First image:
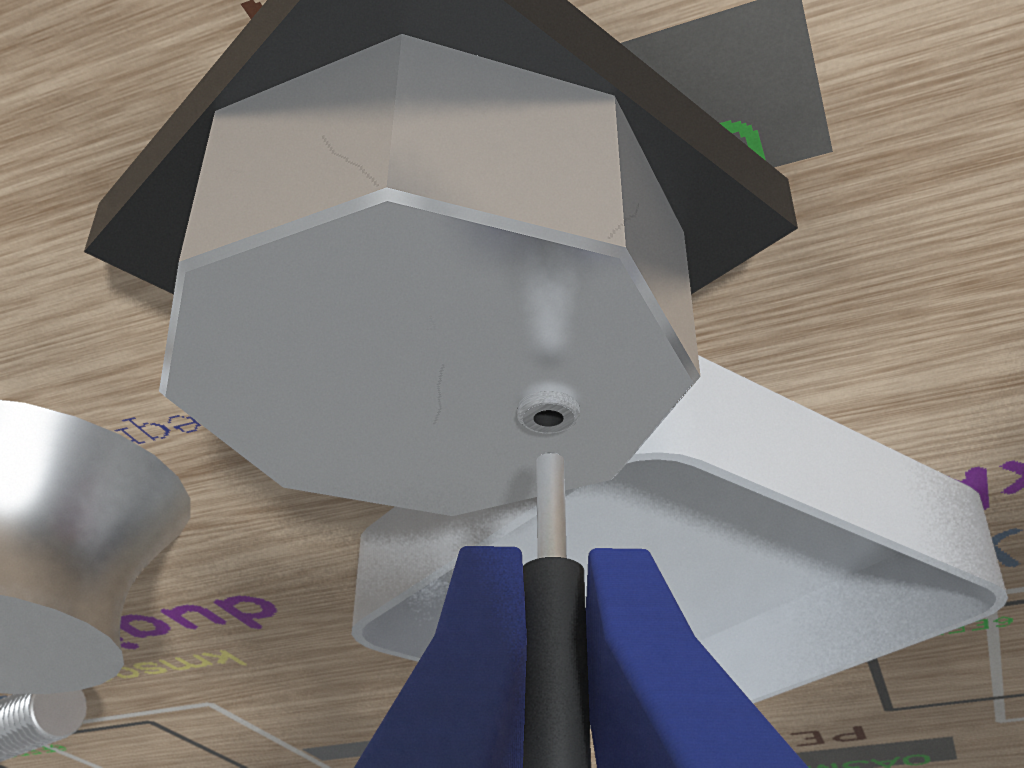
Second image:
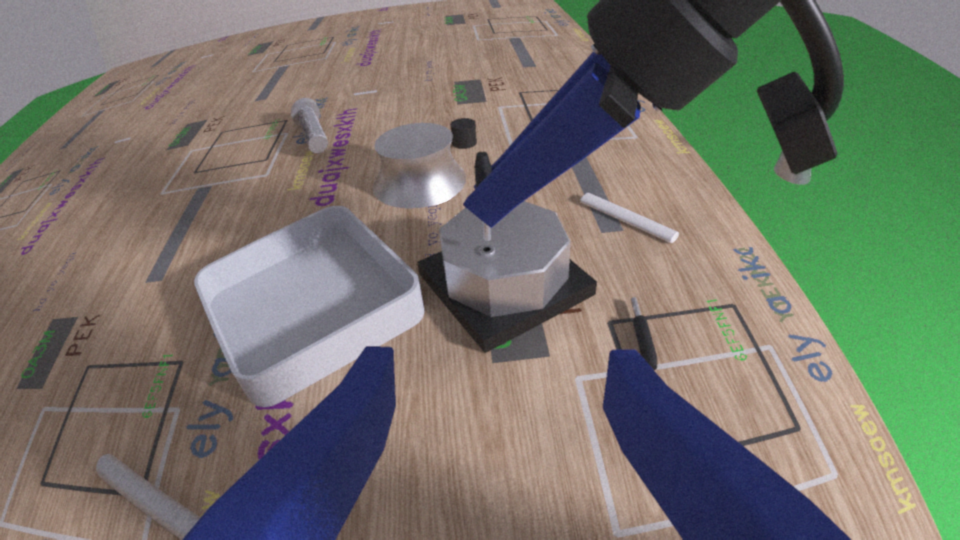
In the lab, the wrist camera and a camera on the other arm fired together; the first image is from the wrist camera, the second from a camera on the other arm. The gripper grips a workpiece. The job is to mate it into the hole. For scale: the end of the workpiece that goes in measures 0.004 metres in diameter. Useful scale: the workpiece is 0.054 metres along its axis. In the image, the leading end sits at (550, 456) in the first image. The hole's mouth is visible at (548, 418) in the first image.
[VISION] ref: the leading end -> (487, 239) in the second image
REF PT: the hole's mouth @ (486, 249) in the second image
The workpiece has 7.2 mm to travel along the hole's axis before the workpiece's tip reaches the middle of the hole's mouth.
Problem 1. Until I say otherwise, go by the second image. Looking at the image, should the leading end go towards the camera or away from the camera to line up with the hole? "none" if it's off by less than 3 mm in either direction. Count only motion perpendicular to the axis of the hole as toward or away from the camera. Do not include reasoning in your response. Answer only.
none
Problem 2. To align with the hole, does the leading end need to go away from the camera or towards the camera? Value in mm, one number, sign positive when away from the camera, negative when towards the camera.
0.4
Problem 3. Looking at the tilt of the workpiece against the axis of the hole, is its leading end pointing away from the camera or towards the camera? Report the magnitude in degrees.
0.0°
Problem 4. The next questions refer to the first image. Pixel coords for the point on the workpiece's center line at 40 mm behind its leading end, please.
(555, 734)
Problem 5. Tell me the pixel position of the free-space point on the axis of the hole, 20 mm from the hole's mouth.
(550, 539)
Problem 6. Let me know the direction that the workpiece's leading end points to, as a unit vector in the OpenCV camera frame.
[0.00, -0.82, 0.58]
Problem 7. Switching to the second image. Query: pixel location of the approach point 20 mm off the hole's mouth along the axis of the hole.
(484, 220)
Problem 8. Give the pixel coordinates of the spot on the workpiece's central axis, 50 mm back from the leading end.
(482, 161)
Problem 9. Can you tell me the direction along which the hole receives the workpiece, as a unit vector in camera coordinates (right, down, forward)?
[0.05, 0.75, 0.66]
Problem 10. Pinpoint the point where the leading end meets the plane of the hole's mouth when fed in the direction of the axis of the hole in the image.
(488, 249)
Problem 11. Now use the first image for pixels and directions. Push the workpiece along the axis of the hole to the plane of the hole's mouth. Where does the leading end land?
(549, 415)
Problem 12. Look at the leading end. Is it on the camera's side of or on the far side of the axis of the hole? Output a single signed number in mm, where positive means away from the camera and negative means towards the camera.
-0.7
